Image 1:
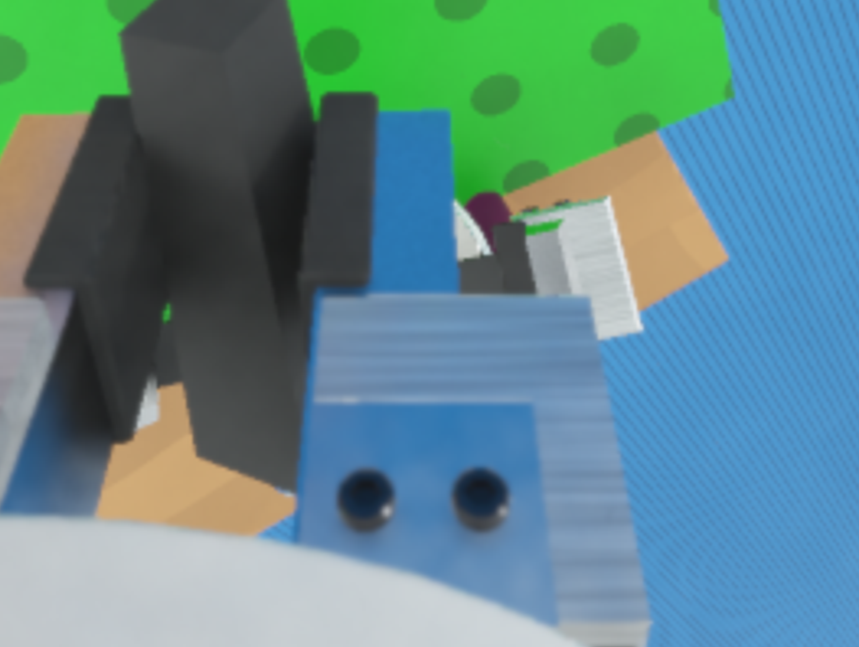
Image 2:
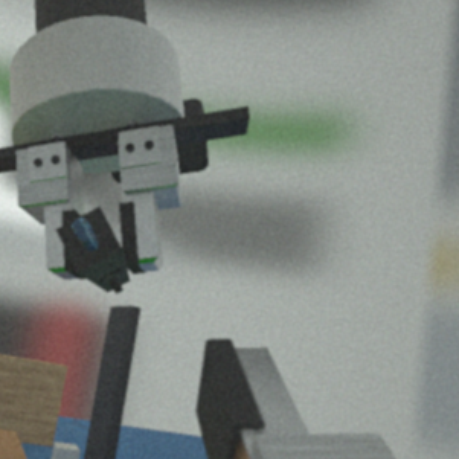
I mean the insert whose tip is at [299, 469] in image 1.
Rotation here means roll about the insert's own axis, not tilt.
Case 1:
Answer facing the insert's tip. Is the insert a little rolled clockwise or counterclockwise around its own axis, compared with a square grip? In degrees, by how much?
counterclockwise, 23 degrees
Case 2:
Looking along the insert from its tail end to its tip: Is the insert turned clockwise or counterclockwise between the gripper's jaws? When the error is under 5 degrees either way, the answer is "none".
clockwise
